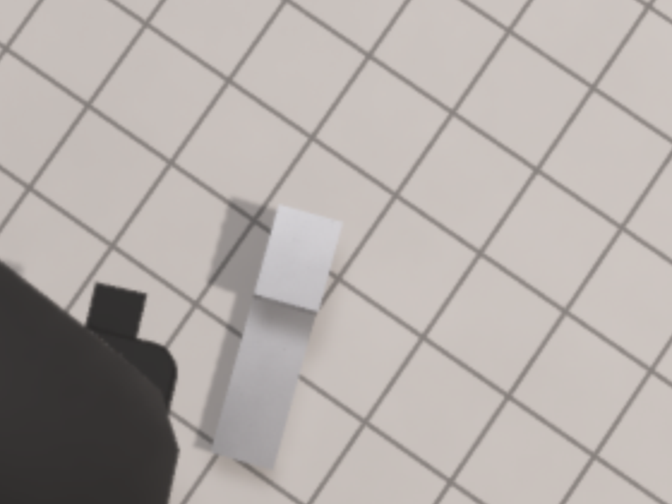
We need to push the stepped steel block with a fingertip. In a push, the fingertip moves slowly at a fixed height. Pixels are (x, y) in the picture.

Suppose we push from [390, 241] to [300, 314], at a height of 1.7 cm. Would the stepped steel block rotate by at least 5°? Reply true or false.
false
